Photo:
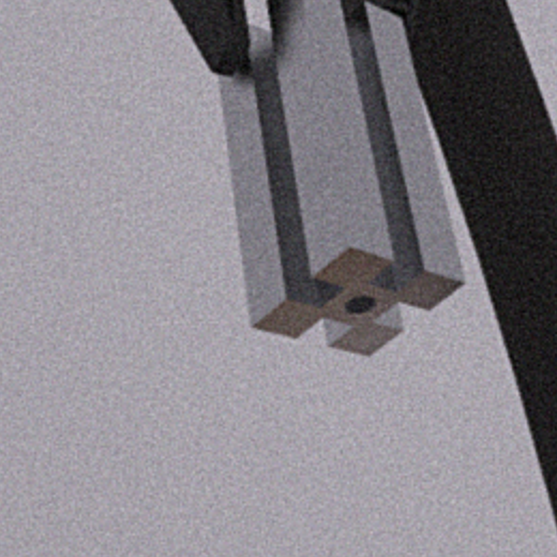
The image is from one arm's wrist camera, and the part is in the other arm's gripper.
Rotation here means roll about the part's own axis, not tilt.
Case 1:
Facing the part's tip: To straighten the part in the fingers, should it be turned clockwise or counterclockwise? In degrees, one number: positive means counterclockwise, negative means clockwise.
+13

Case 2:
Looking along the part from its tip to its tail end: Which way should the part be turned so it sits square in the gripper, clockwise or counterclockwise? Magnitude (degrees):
13 degrees counterclockwise
